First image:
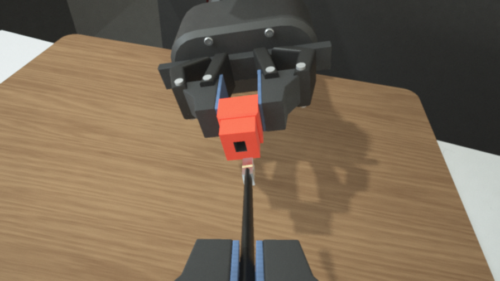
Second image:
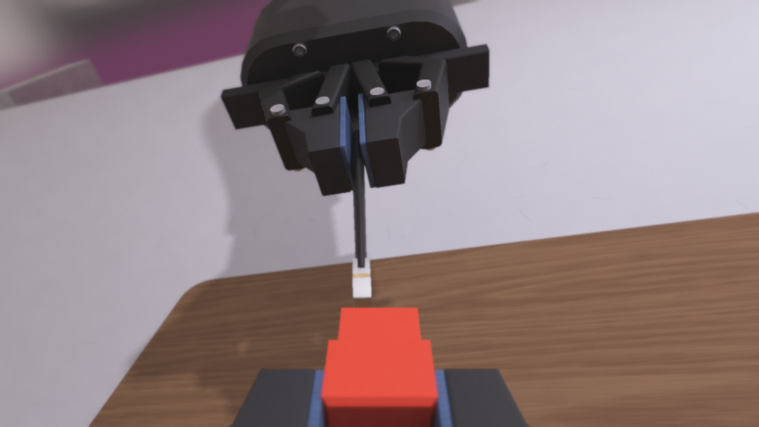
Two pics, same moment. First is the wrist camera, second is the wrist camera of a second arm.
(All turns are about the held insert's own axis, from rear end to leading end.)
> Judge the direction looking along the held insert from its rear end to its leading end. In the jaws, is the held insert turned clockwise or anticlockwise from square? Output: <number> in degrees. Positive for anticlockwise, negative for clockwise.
10

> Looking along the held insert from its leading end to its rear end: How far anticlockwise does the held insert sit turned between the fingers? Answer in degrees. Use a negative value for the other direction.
-10

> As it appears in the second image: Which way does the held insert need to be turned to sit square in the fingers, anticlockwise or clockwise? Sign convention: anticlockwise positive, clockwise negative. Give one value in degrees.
10

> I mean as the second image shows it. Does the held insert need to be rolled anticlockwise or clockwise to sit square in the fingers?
anticlockwise
